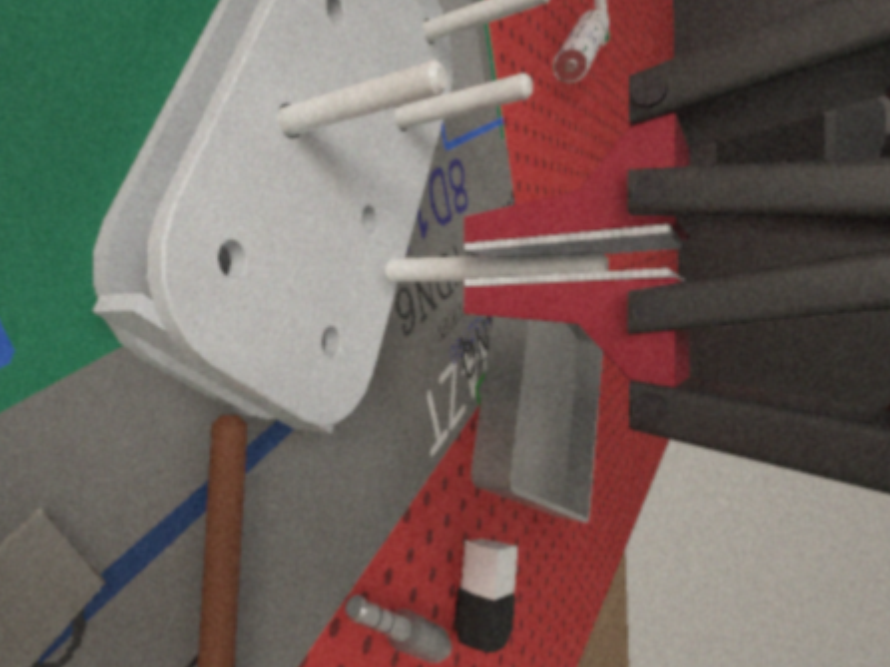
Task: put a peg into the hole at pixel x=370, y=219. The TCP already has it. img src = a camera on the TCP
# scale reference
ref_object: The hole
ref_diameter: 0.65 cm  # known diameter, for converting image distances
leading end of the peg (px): (389, 270)
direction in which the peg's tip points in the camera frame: [-0.80, -0.04, 0.60]
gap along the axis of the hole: 2 mm
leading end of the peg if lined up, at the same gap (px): (377, 218)
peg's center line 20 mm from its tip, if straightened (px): (470, 264)
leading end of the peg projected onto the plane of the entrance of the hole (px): (382, 270)
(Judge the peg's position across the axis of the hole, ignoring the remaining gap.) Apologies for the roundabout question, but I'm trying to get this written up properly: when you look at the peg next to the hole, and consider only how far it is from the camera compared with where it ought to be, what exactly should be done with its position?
Move it closer to the camera
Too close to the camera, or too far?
Too far.
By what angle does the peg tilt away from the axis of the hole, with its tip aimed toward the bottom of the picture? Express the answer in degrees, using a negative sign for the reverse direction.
-2.5
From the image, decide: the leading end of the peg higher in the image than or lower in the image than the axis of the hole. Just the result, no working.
lower
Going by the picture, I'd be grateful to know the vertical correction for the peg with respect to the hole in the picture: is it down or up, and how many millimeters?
Up, 12 mm
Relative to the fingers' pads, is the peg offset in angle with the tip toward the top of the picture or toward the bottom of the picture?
up
